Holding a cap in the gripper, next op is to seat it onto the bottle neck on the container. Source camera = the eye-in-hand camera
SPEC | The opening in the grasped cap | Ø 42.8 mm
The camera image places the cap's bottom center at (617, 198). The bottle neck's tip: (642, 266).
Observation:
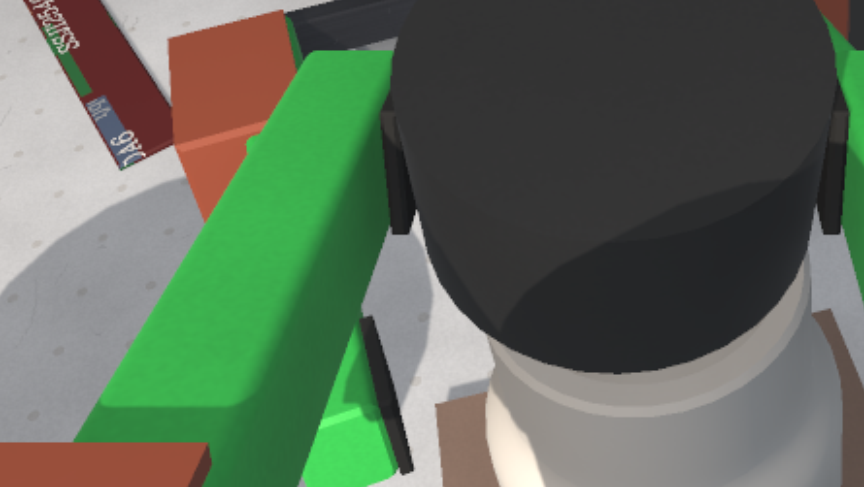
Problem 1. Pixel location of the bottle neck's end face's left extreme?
(484, 292)

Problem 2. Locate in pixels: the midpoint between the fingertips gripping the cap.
(618, 106)

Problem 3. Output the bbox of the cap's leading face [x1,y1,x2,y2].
[424, 56, 811, 375]

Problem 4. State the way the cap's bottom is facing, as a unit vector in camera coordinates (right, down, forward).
[0.00, 0.69, 0.73]

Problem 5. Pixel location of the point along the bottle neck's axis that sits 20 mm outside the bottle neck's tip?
(626, 156)

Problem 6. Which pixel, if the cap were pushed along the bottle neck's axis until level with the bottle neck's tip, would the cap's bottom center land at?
(630, 276)

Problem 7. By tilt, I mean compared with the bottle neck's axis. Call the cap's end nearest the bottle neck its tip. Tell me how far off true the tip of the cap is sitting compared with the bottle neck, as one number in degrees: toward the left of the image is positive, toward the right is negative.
5°

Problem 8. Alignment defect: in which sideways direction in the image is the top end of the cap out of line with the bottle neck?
Right

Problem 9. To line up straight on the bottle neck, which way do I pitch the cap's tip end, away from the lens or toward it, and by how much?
Toward the lens, 7°

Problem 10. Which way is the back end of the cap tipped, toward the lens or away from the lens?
Toward the lens

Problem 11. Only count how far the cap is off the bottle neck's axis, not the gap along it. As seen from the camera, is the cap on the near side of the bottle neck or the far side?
near

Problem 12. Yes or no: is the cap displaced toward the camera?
Yes
